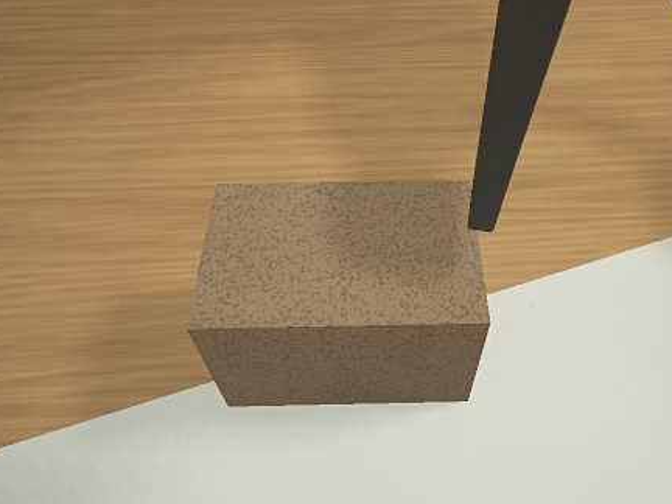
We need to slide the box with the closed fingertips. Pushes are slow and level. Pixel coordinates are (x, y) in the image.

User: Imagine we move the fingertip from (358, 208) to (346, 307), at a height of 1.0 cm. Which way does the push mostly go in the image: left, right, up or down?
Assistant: down

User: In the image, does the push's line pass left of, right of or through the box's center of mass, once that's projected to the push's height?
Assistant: Through it

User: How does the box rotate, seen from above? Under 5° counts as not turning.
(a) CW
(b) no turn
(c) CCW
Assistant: b
